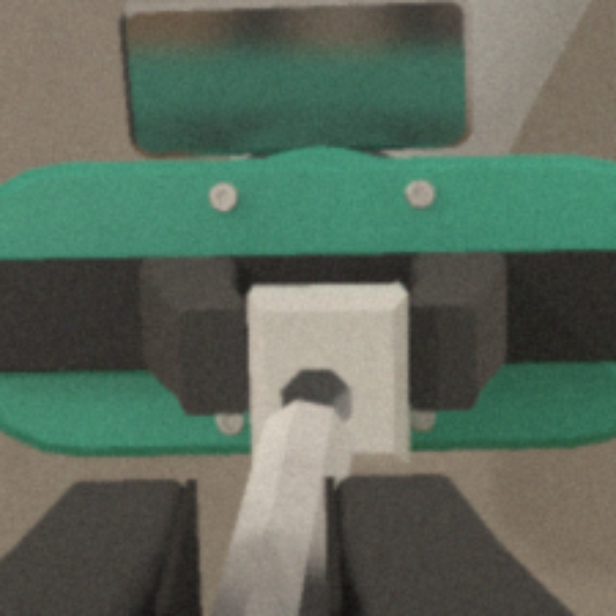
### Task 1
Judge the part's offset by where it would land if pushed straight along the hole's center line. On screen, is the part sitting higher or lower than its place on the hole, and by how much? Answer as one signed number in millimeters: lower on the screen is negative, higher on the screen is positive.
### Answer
+4.1 mm

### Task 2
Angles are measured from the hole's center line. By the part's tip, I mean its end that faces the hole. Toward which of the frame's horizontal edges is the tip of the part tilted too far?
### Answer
Toward the top edge

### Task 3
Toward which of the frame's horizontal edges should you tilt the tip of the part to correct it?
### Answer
Toward the bottom edge

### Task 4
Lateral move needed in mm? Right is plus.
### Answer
1.0 mm

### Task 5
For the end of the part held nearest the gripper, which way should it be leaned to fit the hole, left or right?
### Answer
right
